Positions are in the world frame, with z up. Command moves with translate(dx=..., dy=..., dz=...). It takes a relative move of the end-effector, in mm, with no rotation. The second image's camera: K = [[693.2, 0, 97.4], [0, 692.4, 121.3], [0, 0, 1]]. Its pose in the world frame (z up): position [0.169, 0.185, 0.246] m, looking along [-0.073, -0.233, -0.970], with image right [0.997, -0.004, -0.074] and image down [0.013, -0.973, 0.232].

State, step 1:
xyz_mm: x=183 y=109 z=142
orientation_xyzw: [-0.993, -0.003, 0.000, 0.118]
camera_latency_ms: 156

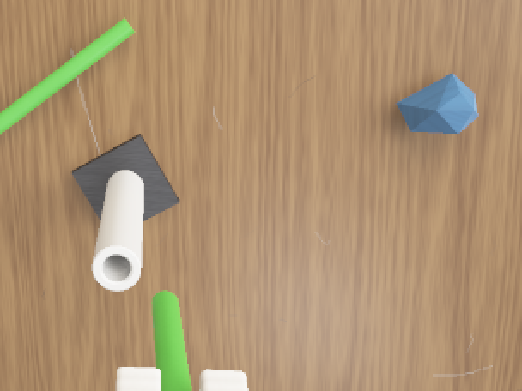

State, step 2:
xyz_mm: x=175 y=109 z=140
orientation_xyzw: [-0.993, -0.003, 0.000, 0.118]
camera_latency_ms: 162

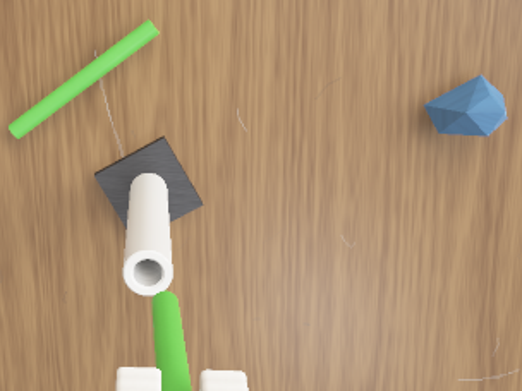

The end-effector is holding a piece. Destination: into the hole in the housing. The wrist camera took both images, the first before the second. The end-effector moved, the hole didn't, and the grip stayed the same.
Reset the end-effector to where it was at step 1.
translate(dx=8, dy=0, dz=2)
